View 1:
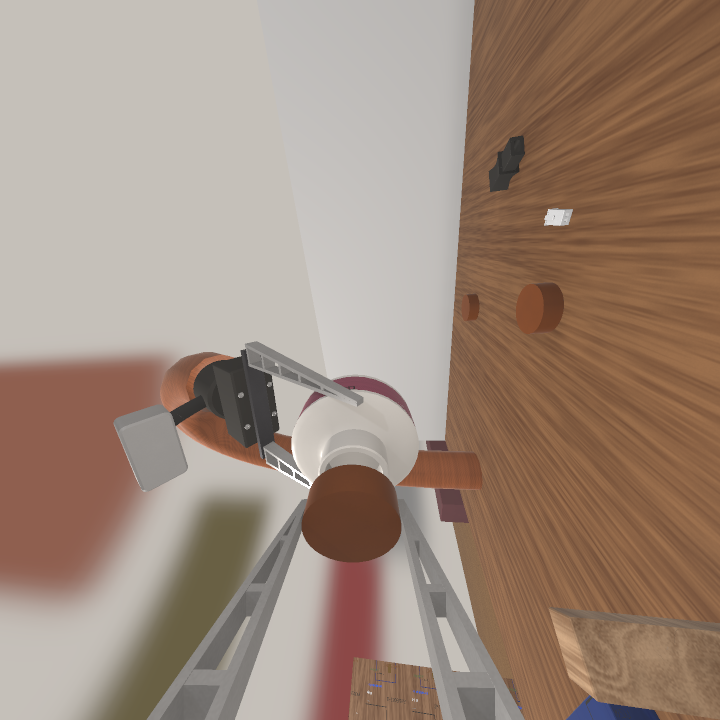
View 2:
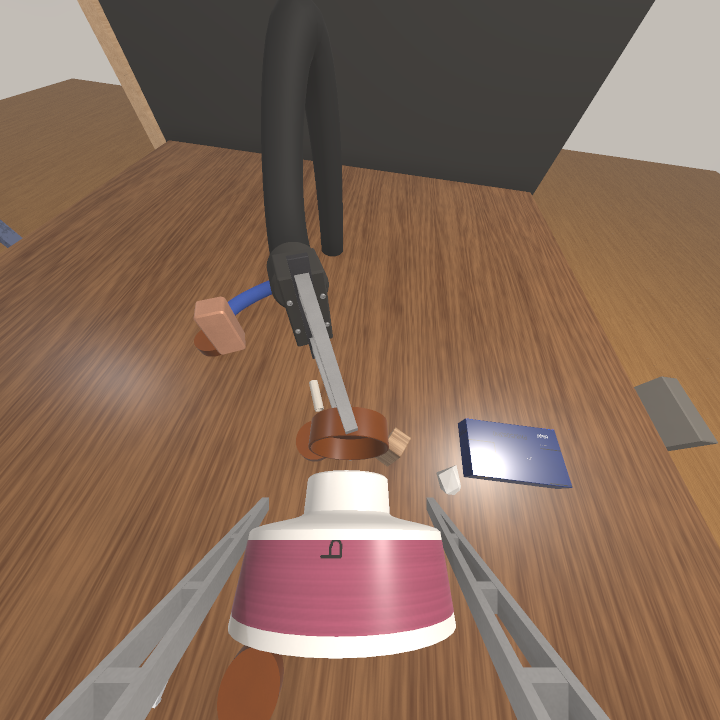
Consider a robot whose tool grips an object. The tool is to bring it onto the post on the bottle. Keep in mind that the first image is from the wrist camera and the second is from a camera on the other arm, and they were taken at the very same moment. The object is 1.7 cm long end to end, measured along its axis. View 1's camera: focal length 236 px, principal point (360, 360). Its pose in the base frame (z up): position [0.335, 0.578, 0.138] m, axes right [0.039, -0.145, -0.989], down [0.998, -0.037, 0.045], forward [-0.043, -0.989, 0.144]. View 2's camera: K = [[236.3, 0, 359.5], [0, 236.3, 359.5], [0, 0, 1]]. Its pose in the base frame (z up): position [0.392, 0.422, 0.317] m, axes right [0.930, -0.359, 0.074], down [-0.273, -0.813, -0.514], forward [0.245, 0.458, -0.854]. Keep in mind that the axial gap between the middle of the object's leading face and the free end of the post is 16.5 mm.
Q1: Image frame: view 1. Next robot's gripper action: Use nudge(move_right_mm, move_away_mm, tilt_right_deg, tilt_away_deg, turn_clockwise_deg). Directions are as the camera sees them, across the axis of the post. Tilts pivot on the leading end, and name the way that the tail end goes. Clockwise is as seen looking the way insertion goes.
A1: nudge(0.0, 0.0, 0, 0, 0)
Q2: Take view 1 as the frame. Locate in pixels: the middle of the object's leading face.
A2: (352, 499)
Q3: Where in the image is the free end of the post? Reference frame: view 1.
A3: (353, 475)
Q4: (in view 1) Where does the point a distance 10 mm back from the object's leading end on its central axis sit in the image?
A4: (352, 516)
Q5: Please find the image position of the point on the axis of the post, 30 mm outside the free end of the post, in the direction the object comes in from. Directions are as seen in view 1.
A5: (351, 523)
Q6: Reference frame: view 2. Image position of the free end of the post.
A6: (348, 479)
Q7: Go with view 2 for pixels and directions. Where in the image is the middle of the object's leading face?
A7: (348, 449)
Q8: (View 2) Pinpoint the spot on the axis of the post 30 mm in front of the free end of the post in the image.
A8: (349, 428)
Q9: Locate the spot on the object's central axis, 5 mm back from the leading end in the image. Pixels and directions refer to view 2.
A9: (349, 441)
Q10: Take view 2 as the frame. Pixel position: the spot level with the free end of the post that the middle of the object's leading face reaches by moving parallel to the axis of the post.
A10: (348, 479)
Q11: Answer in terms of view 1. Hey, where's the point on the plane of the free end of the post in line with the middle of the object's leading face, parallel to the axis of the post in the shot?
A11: (353, 475)
